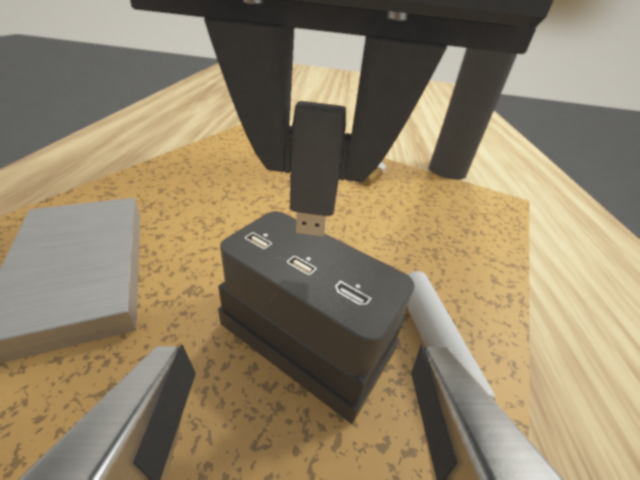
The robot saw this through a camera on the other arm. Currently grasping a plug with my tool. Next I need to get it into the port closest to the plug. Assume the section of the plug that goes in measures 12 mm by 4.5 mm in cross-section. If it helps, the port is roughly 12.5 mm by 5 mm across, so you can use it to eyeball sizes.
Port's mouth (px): [301, 265]
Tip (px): [310, 231]
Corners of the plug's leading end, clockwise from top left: [297, 226], [324, 230], [323, 237], [295, 233]
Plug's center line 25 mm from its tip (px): [314, 179]
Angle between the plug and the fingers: 0°
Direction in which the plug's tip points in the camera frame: [-0.09, 0.78, 0.62]
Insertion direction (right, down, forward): [-0.09, 0.78, 0.62]
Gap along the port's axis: 21 mm
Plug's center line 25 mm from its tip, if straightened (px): [315, 178]
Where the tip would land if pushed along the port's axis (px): [307, 267]

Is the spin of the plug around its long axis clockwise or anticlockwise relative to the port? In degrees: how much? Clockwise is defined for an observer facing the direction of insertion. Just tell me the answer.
29° anticlockwise

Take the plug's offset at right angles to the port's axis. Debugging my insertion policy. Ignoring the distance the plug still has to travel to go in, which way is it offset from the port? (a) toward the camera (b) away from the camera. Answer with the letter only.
a
